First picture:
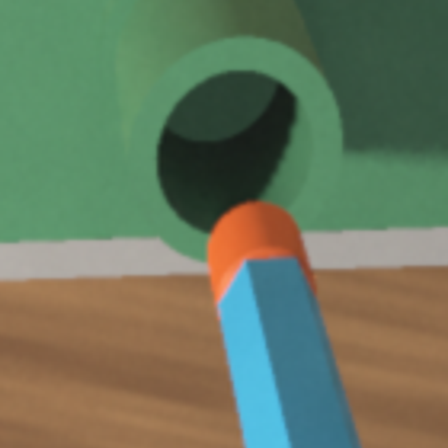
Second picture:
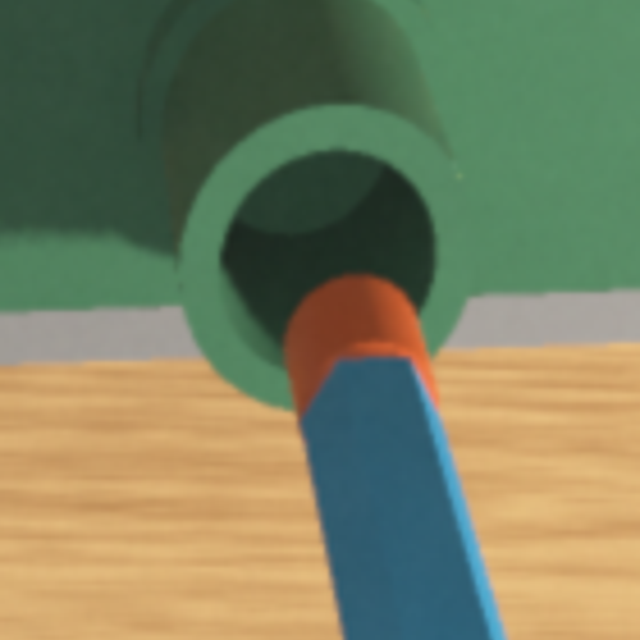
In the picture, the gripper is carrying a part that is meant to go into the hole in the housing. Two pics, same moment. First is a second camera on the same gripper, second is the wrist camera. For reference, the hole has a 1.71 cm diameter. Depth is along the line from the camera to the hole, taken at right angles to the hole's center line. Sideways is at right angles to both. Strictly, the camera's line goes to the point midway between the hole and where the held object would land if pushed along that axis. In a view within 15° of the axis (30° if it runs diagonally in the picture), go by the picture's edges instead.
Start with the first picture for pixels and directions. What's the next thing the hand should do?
It's lined up and straight, so guide it straight in.
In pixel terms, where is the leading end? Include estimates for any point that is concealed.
[253, 247]
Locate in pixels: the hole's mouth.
[234, 156]
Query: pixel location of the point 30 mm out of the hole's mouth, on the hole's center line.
[262, 266]
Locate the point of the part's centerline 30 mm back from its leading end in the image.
[286, 380]
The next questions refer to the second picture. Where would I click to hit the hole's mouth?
[327, 266]
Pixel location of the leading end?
[350, 339]
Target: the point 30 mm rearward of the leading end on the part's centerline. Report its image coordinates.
[397, 531]
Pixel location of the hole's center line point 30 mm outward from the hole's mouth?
[366, 430]
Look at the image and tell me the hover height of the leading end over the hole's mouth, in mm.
19.8 mm
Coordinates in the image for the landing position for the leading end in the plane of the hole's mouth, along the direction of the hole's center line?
[325, 237]
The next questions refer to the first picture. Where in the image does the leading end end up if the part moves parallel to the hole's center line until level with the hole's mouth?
[235, 177]
